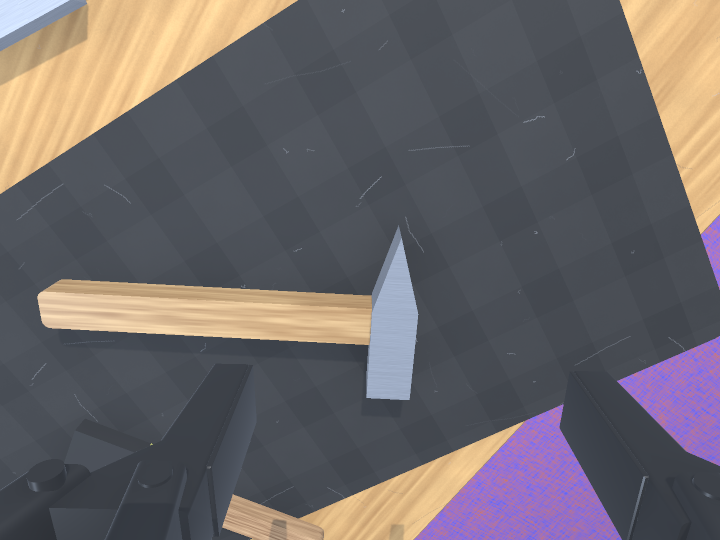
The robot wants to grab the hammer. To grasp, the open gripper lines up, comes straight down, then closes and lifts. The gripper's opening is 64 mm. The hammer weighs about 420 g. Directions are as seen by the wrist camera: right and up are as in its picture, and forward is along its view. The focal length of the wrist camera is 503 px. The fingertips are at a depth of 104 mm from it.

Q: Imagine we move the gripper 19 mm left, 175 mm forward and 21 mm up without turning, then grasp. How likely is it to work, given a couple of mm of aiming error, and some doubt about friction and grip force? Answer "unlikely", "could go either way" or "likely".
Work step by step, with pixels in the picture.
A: Open fingertips: [287, 278] and [402, 280]
Their height above the table: 12 mm
Way in: a finger hits the hammer at [405, 277].
Answer: unlikely
